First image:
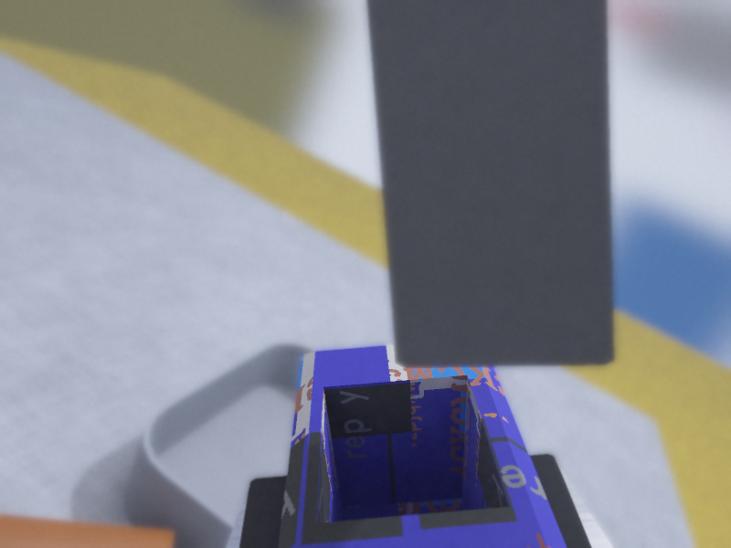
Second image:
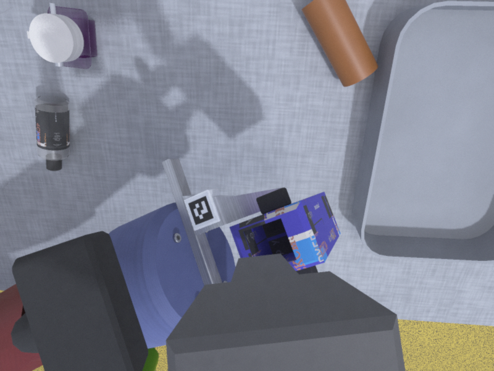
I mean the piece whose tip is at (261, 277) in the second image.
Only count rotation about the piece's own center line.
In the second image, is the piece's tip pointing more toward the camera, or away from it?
away
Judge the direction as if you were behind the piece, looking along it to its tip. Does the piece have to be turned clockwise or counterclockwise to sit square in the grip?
clockwise
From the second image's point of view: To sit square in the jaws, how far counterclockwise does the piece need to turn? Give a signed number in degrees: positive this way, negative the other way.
-2.2
